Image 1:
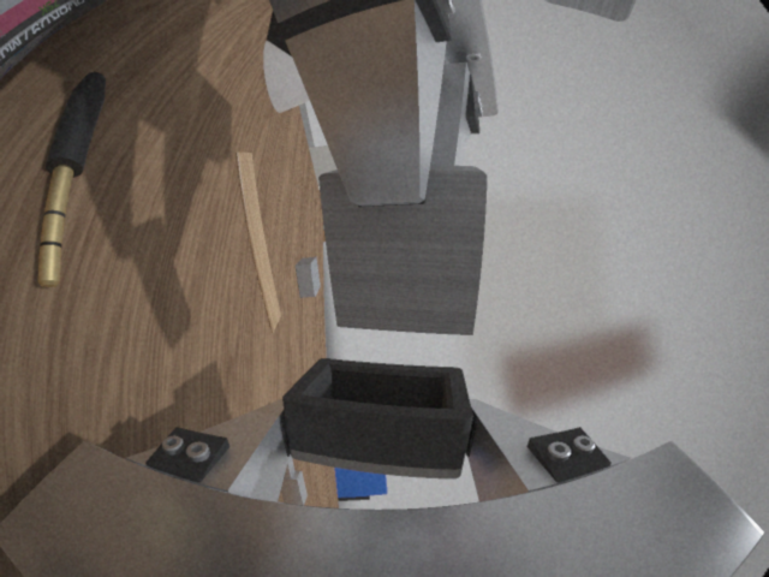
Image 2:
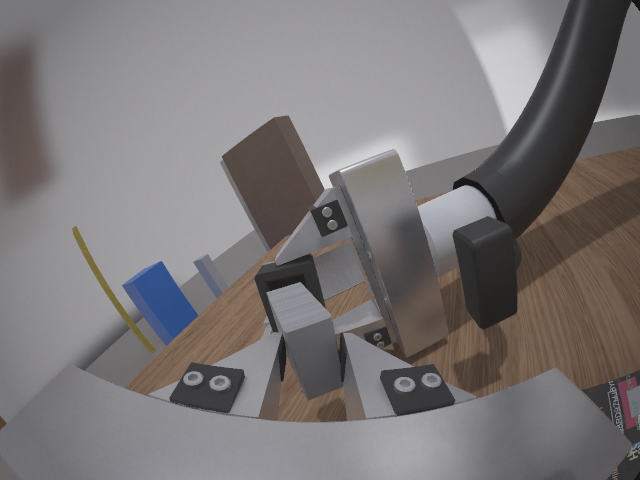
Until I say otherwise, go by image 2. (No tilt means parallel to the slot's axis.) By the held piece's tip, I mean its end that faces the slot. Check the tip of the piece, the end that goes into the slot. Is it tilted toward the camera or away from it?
Away from it
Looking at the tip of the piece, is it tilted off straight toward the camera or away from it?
Away
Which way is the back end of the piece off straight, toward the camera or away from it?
Toward the camera, by 7°.
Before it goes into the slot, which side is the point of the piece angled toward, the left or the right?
It's angled toward the left.
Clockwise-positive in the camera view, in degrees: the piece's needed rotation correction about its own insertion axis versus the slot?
-2°
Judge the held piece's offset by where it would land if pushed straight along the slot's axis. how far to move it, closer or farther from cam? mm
farther, 8 mm
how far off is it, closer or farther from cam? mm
closer, 8 mm
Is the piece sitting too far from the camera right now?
No
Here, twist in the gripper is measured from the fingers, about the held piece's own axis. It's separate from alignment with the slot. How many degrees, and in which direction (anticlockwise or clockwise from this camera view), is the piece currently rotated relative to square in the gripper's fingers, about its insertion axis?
13°, anticlockwise
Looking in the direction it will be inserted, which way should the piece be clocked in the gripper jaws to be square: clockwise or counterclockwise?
Clockwise
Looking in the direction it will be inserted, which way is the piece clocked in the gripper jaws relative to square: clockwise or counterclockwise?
Counterclockwise
